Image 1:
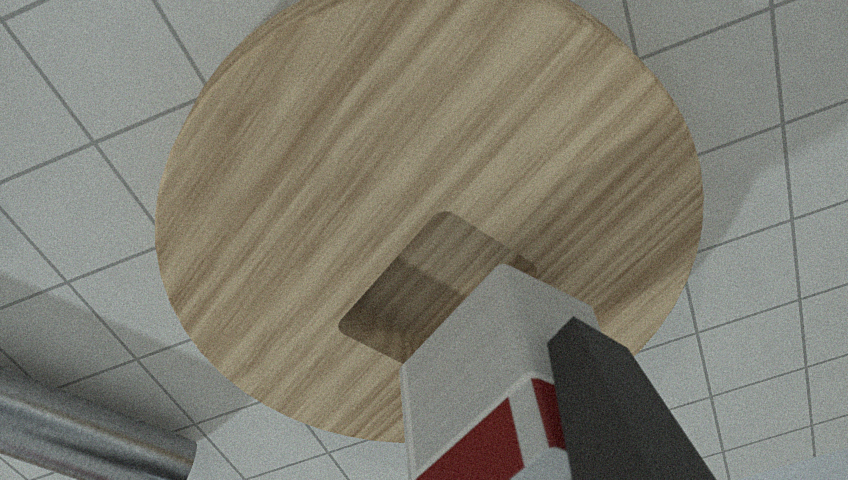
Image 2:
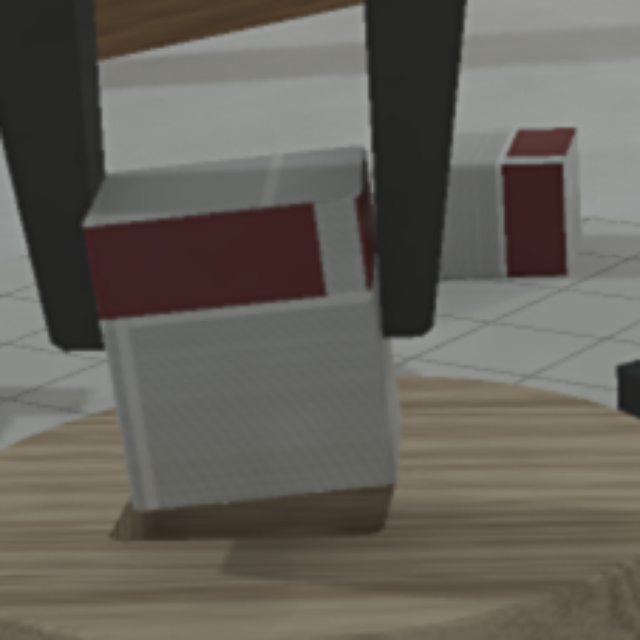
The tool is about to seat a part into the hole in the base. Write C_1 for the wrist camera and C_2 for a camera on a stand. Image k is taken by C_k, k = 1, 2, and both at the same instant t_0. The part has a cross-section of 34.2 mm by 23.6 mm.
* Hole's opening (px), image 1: (436,299)
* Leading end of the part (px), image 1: (493,340)
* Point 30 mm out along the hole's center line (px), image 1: (451,411)
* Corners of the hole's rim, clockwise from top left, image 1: (442,205), (543,269), (431,378), (332,328)
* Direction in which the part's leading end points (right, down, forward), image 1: [-0.09, -0.63, 0.77]
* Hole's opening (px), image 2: (257,504)
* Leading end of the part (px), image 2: (271,462)
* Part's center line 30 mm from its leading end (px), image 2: (238,246)
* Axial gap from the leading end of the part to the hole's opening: 10 mm
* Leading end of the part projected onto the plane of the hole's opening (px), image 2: (276,530)
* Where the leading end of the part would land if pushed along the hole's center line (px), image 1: (486,308)
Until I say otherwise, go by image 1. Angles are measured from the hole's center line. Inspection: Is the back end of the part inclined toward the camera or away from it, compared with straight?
The back end is inclined 5° away from the camera.
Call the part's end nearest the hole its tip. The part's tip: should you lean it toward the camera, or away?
away
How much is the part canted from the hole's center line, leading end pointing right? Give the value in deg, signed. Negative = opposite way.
0
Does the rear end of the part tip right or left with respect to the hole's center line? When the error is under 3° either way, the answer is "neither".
neither
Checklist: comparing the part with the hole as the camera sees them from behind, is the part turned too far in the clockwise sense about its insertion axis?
No
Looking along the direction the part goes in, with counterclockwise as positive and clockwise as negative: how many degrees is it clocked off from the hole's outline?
3°
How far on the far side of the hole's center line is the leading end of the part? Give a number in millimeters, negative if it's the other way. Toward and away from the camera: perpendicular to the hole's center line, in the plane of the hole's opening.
+5
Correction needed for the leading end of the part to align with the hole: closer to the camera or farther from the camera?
Closer
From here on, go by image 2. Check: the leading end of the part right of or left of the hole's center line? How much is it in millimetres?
Right, 2 mm
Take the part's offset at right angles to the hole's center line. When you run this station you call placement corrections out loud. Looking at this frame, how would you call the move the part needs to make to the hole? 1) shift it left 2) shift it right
1
